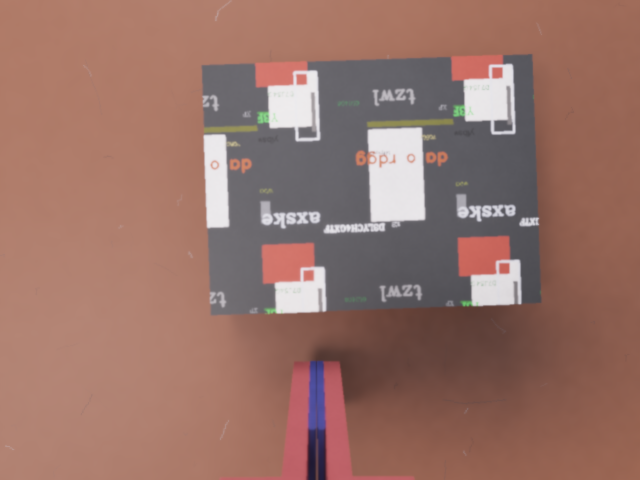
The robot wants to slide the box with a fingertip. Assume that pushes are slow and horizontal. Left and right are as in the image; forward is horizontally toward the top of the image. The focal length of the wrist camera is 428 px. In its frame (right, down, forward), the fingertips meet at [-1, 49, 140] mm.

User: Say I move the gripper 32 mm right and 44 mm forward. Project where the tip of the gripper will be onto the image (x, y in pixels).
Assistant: [413, 253]

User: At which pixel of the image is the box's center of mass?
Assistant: [367, 189]

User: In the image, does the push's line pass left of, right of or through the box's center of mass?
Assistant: Right of it

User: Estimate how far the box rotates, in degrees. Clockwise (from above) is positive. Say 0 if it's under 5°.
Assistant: -17
